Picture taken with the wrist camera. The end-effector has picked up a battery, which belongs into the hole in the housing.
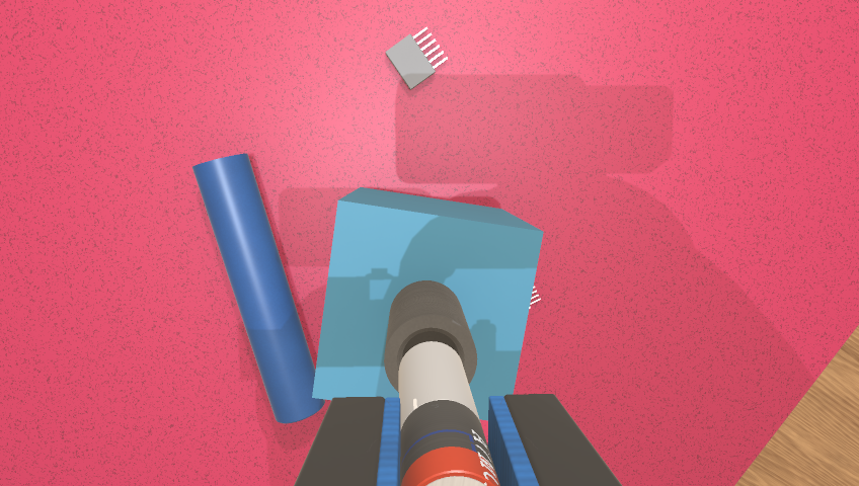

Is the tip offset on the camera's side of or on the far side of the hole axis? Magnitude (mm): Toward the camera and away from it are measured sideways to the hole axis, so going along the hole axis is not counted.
camera's side, 11.8 mm
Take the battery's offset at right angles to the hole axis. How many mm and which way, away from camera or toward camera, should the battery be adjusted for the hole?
11.8 mm away from the camera.
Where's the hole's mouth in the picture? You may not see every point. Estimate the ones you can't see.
x=430, y=360
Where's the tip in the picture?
x=431, y=371
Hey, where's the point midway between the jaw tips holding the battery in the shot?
x=444, y=441
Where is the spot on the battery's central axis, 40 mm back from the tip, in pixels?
x=447, y=477
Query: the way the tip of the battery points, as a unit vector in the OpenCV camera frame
[-0.06, -0.17, 0.98]
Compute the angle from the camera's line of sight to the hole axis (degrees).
21 deg
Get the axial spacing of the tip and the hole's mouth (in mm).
37.8 mm
